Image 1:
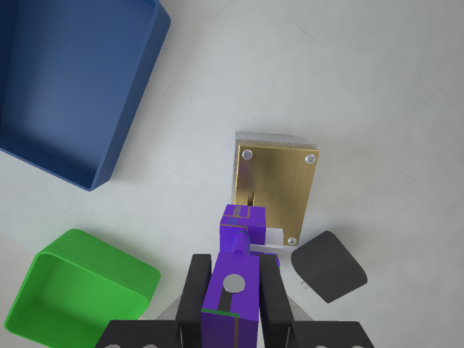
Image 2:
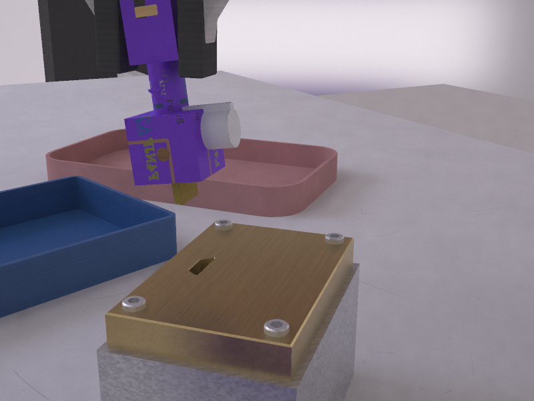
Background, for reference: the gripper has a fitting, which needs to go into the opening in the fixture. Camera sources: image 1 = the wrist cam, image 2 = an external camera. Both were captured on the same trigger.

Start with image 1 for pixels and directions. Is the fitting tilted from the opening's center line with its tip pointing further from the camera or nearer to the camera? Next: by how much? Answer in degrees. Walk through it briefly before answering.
Tip at (246, 216)
50 mm back along its center line: (235, 293)
If it were straight, that would be at (256, 301)
The difference has a component of 8.5 px nearer to the camera
At about 2.19 px/mm, that's 8.5 / 2.19 = 3.9 mm
Its back end leans asin(3.9 / 50) = 4° that way, so its tip points further from the camera
Answer: 4 degrees further

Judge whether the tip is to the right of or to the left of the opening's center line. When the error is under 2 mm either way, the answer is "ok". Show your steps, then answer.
Tip at (246, 216), opening at (250, 201)
Gap along the axis ≈ 20.0 mm
Pushed straight in, it lands at (244, 199)
Its miss has a component of 6.3 px to the left
Scale that way ≈ 1.46 px/mm
Offset = 6.3 / 1.46 = 4.3 mm
Answer: left

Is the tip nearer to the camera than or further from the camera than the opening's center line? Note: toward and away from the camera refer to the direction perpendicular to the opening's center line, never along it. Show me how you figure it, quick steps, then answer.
Image 1: tip at (246, 216), opening at (250, 201)
Image 2: tip at (185, 200), opening at (200, 265)
Let g be the gap along the axis, d the offset away from image 1's camera, and s the offset to the right in image 1
s ≈ -4.3 mm
In image 1 it looks 8.1 mm out along the axis: 0.48 g + 0.88 d + 0.03 s = 8.1
In image 2 it looks 19.3 mm out along the axis: 0.92 g - 0.39 d - 0.08 s = 19.3
Solving: g = 20.0 mm, d = -1.5 mm
Answer: nearer

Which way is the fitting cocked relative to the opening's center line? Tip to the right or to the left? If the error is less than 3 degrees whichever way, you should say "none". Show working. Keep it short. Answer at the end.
Tip at (246, 216)
50 mm back along its center line: (235, 293)
If it were straight, that would be at (256, 301)
The difference has a component of 19.5 px to the left
At about 3.05 px/mm, that's 19.5 / 3.05 = 6.4 mm
Its back end leans asin(6.4 / 50) = 7° that way, so its tip points to the right
Answer: right

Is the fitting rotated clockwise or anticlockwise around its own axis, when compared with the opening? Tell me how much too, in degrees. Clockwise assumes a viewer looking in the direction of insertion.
3 degrees anticlockwise

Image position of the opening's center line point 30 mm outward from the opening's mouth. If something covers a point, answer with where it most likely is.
(255, 227)

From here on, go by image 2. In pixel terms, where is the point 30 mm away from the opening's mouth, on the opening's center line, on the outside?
(197, 169)

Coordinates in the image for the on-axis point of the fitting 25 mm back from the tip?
(173, 115)

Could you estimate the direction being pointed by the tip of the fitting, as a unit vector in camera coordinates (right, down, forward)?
[0.11, 0.97, 0.23]

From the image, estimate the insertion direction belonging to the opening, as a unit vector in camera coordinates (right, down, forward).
[-0.01, 0.95, 0.31]

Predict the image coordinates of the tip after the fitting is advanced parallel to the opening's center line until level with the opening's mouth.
(187, 262)

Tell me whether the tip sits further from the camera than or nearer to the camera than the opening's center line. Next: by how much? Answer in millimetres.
2.4 mm further
